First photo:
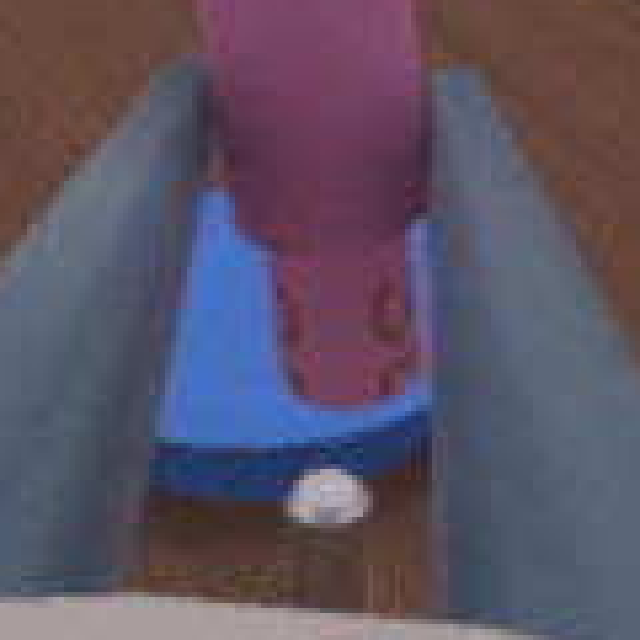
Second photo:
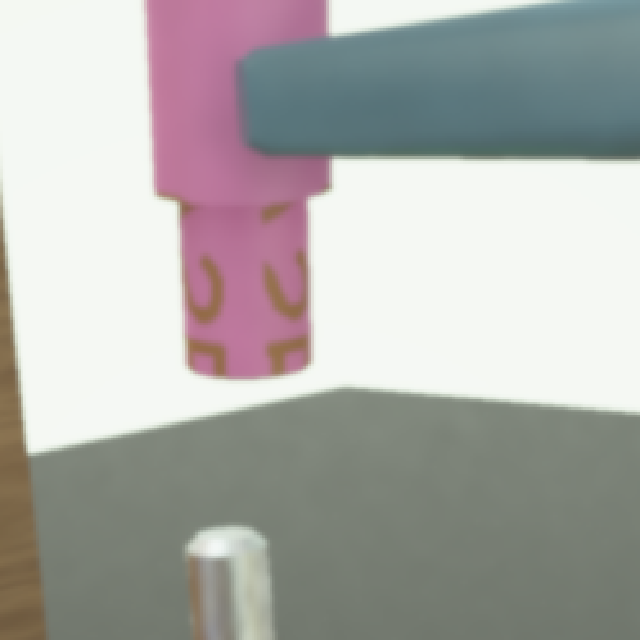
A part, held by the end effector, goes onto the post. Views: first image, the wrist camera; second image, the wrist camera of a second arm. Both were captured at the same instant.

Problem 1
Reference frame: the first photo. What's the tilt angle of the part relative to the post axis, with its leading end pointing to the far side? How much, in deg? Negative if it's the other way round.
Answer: 0.3
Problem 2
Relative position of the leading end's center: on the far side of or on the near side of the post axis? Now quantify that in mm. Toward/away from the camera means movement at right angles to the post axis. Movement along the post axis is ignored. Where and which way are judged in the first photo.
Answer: 3.7 mm to the near side
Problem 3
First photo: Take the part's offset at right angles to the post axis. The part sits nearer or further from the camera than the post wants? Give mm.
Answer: Nearer, 3.7 mm.
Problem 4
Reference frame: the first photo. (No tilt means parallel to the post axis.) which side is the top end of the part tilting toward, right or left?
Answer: left
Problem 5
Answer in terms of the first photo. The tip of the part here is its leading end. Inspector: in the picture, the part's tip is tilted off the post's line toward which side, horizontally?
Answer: Right
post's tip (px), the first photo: (328, 488)
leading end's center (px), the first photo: (353, 371)
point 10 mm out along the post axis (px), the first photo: (328, 384)
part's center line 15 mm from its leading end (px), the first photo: (331, 199)
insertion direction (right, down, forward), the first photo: [-0.02, 0.92, 0.40]
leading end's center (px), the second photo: (249, 365)
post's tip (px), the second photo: (225, 534)
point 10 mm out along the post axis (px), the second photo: (216, 417)
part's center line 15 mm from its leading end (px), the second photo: (242, 186)
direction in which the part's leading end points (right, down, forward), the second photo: [0.03, 0.93, 0.37]
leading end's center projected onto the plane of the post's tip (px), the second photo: (260, 524)
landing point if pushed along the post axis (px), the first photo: (352, 516)
